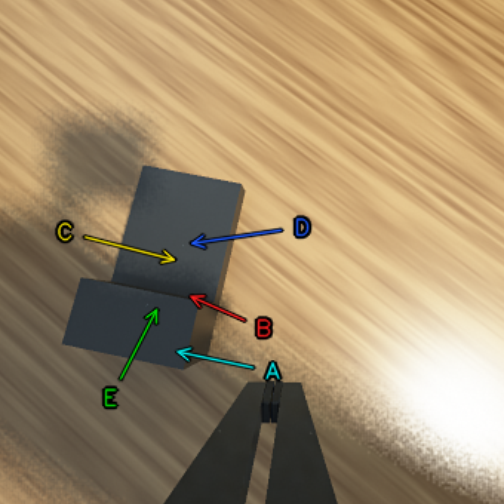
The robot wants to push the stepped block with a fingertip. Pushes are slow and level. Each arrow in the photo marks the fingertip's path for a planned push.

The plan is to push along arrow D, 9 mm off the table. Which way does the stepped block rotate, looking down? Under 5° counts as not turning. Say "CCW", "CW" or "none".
CCW
